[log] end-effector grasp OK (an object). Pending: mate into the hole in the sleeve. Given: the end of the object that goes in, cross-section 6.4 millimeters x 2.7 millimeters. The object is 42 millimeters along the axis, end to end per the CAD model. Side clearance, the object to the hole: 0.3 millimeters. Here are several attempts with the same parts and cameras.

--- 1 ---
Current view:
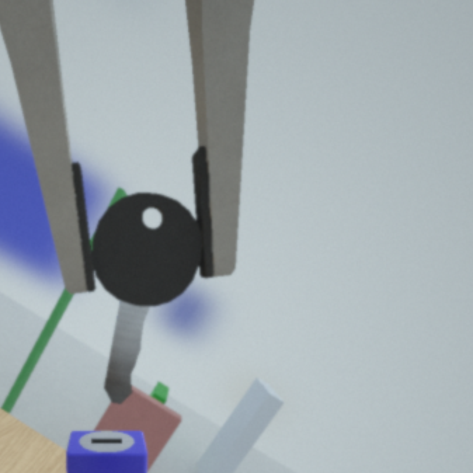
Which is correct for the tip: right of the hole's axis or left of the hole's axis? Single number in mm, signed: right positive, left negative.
2.0
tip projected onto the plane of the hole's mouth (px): [115, 446]
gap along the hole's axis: 10.4 mm

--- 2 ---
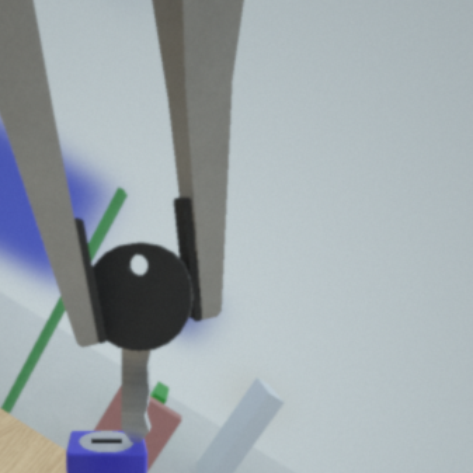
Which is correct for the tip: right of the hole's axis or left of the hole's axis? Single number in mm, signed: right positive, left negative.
6.8
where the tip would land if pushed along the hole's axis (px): [136, 444]
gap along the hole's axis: 0.9 mm

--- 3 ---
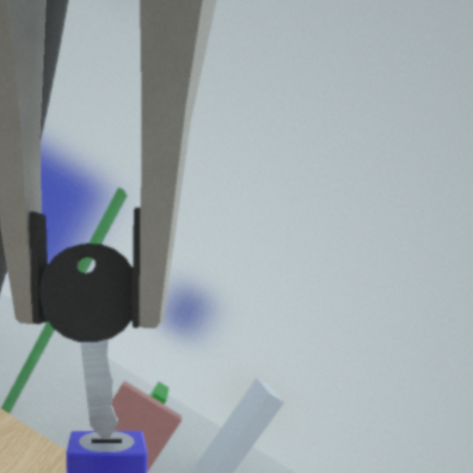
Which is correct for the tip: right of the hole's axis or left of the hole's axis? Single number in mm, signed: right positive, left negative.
-0.1
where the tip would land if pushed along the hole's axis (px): [106, 444]
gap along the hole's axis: 1.8 mm

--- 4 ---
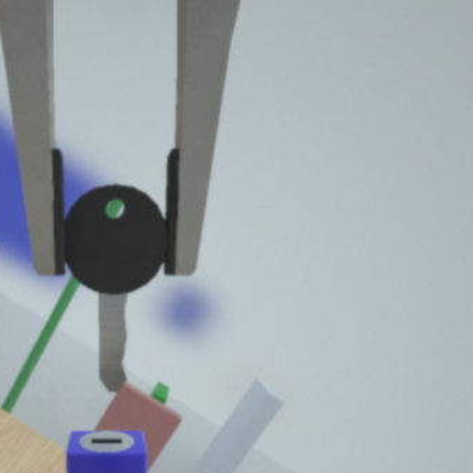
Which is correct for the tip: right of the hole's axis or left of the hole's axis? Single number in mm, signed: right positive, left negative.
1.7
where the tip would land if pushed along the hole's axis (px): [114, 441]
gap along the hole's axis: 12.0 mm

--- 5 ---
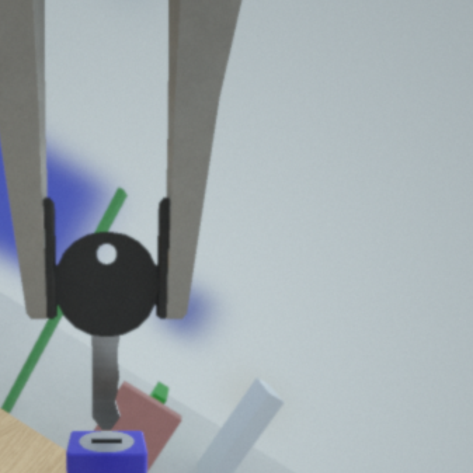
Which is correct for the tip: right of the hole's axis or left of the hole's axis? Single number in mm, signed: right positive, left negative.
0.0
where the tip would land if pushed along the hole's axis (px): [106, 441]
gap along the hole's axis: 3.1 mm

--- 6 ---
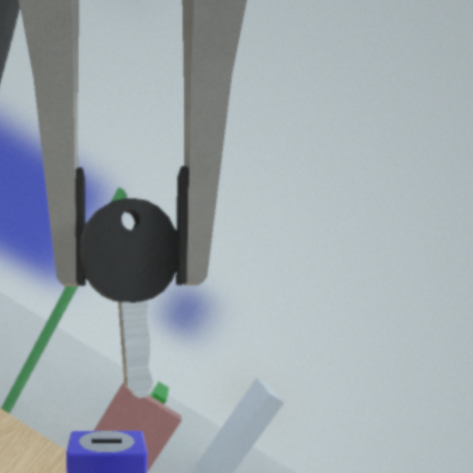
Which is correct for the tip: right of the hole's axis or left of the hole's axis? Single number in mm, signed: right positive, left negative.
7.5
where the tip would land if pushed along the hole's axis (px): [139, 437]
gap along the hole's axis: 10.1 mm

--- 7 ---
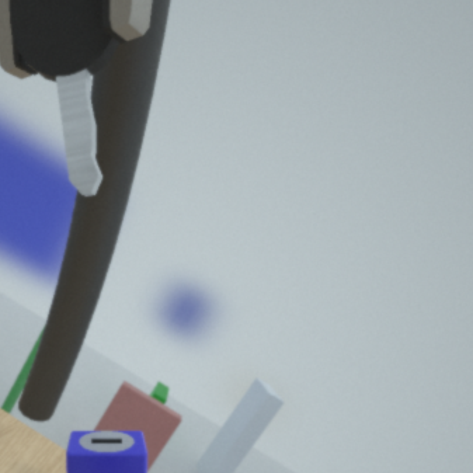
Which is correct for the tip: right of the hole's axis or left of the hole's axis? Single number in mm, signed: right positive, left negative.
-3.6
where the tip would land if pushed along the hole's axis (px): [90, 440]
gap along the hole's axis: 52.8 mm

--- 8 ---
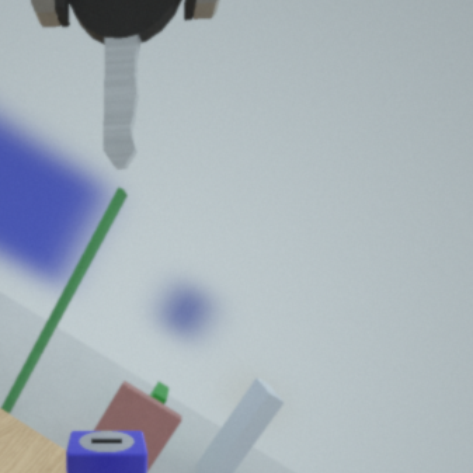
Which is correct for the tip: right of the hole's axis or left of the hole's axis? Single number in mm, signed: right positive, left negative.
2.7
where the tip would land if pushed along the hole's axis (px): [118, 445]
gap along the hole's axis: 57.2 mm
